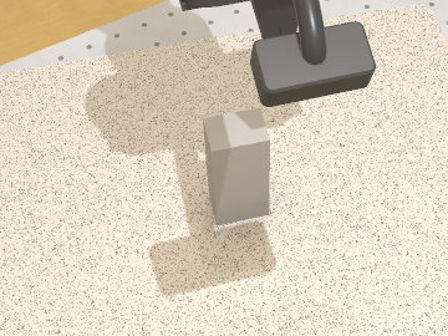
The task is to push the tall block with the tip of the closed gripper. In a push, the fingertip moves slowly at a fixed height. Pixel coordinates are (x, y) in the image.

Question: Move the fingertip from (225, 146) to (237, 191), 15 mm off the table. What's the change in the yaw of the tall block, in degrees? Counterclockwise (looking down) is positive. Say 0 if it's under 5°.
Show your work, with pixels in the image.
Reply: In the image, it goes mostly down.
The center of mass is at (237, 168). Projected to the push's height, it's at (238, 195).
The push's line passes through the center of mass.
Pushing down, through the center of mass, slides it with almost no turn.
Answer: 0
